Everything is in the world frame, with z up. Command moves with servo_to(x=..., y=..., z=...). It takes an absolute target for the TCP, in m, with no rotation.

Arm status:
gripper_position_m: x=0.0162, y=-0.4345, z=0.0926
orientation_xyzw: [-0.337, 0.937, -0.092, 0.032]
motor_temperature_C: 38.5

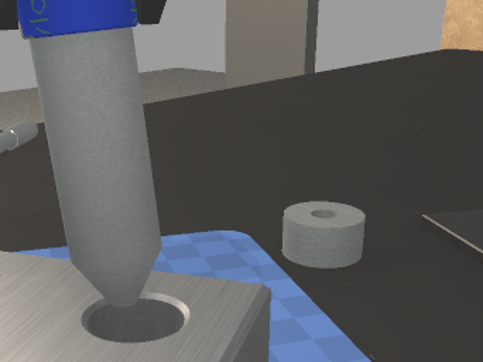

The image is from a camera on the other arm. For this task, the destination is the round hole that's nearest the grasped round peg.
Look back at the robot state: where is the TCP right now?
x=0.0162, y=-0.4345, z=0.0926
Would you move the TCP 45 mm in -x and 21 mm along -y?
servo_to(x=-0.0288, y=-0.4555, z=0.0926)
